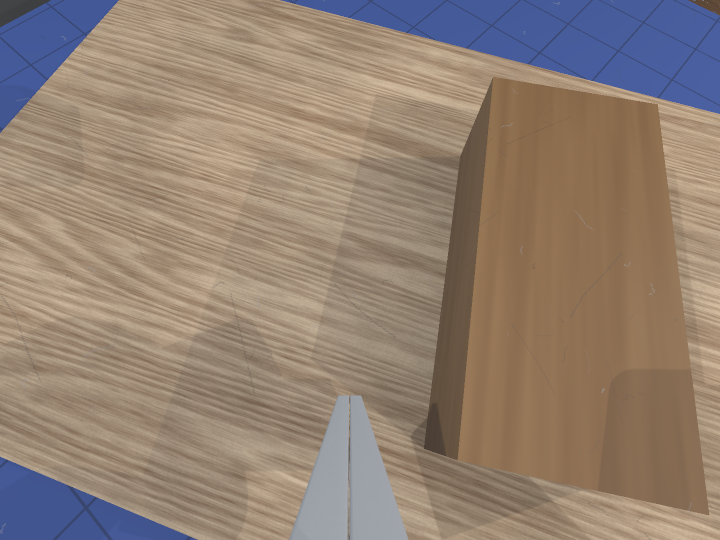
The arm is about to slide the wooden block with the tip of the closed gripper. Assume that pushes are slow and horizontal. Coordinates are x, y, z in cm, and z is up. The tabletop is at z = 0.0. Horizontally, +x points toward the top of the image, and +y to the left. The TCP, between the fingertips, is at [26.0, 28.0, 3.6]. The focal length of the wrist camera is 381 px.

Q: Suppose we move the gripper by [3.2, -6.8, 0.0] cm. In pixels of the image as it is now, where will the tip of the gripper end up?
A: [574, 303]

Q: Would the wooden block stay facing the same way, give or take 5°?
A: No

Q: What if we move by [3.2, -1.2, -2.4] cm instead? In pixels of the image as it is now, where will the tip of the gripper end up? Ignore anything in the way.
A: [382, 321]

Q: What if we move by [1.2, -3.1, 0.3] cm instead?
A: [461, 366]

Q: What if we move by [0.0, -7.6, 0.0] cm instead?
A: [627, 414]

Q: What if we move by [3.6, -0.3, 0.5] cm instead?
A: [362, 283]

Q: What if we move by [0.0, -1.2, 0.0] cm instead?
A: [395, 414]

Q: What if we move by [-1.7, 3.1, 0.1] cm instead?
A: [224, 486]
